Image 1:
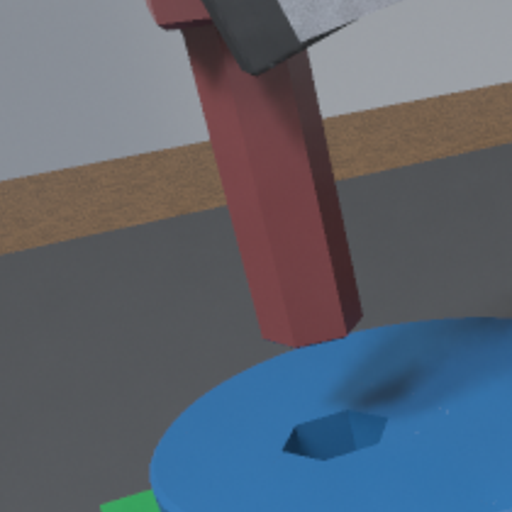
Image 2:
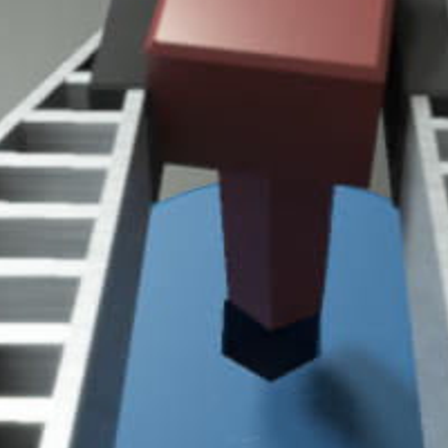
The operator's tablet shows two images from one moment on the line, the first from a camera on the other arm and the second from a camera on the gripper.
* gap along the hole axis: 19.2 mm
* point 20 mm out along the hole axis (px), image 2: [273, 274]
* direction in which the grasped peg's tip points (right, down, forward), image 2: [-0.03, 0.59, 0.80]
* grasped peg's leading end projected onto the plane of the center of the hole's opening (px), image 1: [338, 431]
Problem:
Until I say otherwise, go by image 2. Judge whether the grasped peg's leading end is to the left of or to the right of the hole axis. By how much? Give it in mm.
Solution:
right, 0.9 mm
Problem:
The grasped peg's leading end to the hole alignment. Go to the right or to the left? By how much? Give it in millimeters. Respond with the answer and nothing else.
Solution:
left, 0.9 mm
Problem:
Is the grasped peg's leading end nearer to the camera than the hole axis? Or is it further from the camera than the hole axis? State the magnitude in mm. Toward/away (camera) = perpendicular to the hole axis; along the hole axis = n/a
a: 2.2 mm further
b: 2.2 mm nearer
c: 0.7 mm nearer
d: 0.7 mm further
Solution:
c
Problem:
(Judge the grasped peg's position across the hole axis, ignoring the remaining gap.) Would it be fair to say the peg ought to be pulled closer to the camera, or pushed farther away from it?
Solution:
pushed
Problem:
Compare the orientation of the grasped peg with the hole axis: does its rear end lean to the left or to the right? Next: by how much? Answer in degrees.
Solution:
left, 1°
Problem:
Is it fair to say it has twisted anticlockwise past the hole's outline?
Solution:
No
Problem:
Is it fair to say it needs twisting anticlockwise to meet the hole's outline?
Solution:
Yes
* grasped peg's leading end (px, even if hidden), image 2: [278, 281]
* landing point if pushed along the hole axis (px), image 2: [277, 331]
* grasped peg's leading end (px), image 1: [314, 329]
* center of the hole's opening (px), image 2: [272, 327]
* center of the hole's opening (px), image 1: [336, 434]
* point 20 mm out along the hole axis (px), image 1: [310, 327]
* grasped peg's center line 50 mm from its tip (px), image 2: [280, 92]
